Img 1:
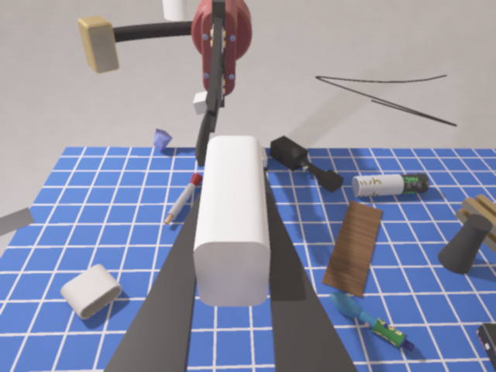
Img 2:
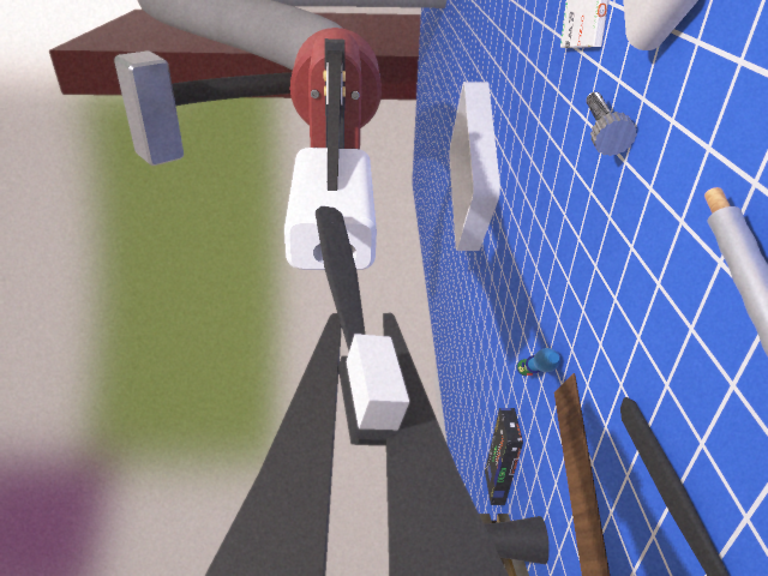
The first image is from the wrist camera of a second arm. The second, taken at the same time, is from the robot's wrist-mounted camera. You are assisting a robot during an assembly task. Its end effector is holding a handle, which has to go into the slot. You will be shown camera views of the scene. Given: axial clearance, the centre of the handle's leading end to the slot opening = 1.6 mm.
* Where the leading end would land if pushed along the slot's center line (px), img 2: x=327, y=206
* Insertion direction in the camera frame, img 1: [0.02, 0.62, -0.78]

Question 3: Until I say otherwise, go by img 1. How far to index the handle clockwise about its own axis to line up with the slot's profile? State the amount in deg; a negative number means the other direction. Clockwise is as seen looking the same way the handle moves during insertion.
-13

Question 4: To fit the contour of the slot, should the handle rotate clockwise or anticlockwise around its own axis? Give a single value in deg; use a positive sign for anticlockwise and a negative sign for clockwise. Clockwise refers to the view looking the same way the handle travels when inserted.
+13
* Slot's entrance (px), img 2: x=334, y=253
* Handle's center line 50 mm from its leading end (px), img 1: x=206, y=124
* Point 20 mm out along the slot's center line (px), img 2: x=334, y=283

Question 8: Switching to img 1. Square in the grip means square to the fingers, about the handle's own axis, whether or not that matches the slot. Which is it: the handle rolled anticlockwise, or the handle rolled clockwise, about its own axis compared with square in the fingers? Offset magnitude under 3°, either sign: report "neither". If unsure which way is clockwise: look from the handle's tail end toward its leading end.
Clockwise

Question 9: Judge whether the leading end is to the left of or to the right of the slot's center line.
Left

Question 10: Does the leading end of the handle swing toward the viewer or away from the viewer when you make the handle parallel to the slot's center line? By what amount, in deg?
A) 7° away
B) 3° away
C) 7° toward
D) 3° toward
A

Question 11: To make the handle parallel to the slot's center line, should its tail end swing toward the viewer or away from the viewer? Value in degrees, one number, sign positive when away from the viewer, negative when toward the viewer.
-7
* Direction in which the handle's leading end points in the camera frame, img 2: [-0.18, -0.59, 0.79]
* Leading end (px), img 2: x=327, y=208
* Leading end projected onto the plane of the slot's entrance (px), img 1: x=198, y=163
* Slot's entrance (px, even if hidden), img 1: x=241, y=167
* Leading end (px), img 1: x=199, y=161

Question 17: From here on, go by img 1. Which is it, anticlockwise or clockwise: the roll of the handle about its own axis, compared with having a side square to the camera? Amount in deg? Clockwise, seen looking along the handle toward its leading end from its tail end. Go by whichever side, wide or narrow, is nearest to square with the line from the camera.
Clockwise, 26°

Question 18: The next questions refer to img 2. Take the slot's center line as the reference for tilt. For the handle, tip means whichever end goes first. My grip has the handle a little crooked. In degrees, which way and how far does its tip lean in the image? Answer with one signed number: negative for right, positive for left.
7°

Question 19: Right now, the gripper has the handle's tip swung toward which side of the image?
Left
